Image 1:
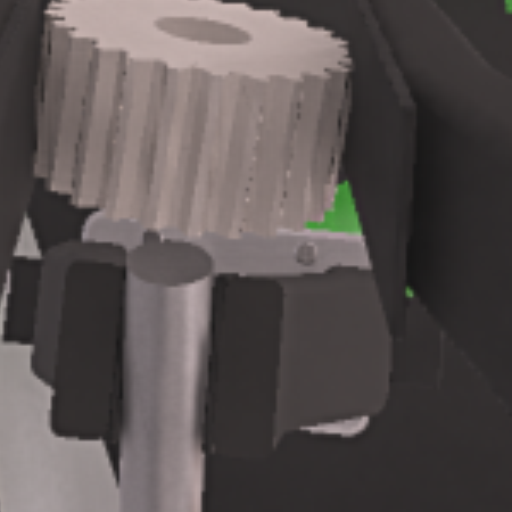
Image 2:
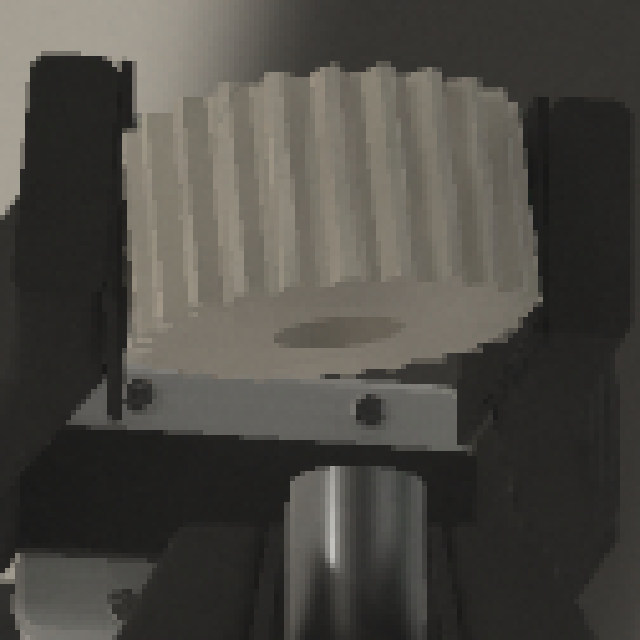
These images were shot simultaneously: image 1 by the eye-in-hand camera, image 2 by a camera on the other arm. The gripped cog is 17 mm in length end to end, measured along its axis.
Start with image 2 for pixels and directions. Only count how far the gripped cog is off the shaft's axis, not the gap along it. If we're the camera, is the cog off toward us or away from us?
away from us

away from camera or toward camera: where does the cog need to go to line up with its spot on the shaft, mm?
toward camera, 6.4 mm

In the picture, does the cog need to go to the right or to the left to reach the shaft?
It needs to go to the right.

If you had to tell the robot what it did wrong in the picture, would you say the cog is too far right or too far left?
I'd say it's too far left.

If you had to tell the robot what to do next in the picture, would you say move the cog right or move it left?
I'd say move it right.

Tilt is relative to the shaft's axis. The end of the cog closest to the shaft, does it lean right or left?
It leans right.

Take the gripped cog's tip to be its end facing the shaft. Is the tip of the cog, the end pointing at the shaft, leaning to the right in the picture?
Yes

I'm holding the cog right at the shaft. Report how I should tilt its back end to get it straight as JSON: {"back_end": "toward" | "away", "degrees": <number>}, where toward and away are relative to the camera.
{"back_end": "away", "degrees": 7}
